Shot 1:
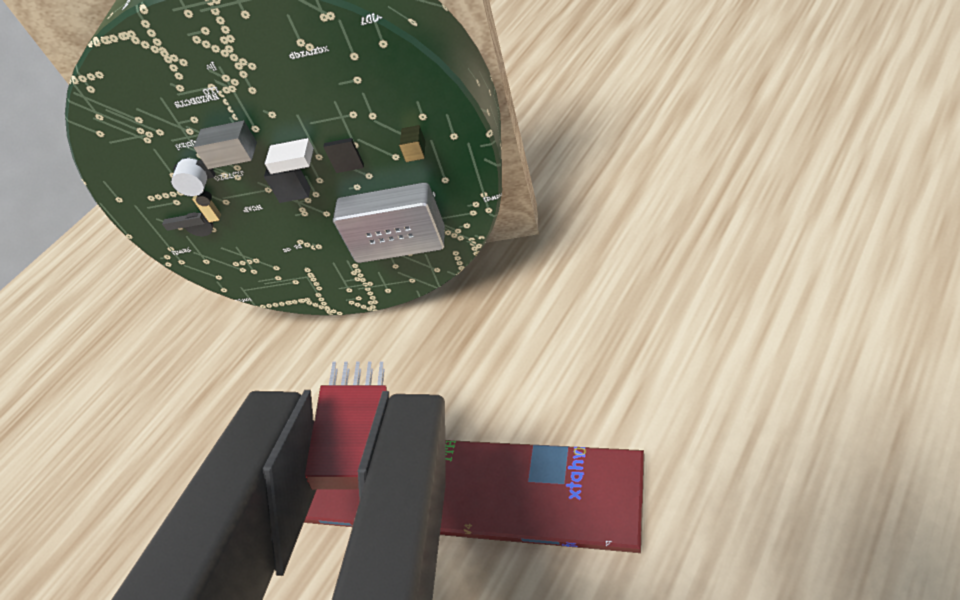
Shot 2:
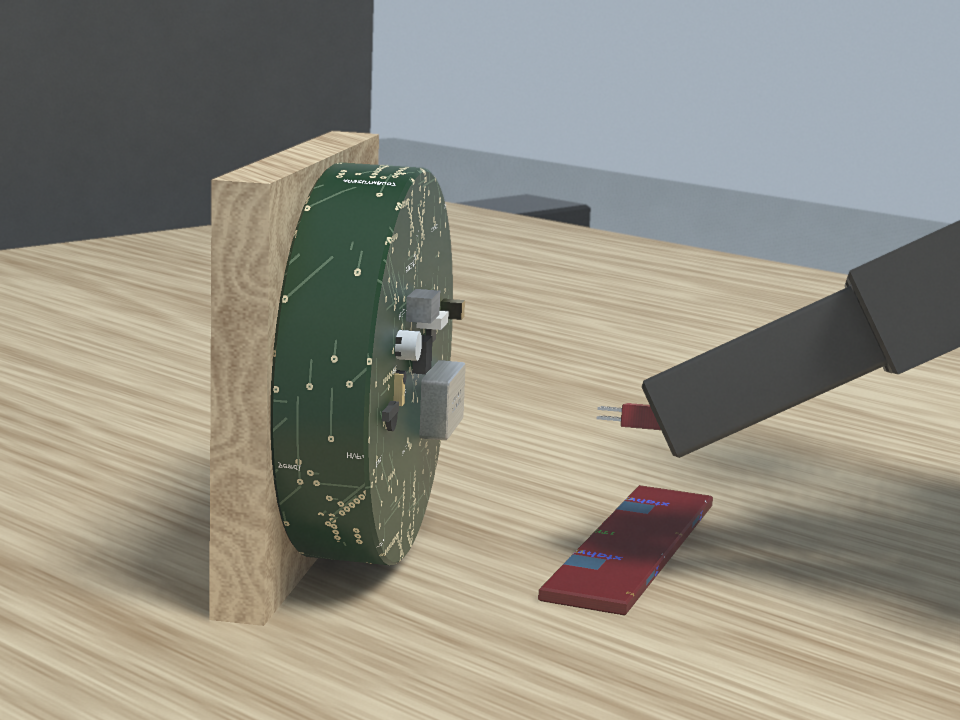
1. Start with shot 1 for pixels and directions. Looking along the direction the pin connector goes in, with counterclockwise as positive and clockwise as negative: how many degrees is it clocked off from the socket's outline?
-13°
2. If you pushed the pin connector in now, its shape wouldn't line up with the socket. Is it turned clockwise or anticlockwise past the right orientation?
It's turned clockwise past it.
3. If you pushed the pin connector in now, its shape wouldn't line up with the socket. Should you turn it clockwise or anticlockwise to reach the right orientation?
Turn it anticlockwise.
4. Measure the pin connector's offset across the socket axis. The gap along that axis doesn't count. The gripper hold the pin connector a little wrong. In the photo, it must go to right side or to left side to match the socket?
Right side
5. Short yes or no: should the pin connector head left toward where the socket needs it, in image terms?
No
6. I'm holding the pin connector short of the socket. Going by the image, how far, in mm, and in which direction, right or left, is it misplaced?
3 mm, left
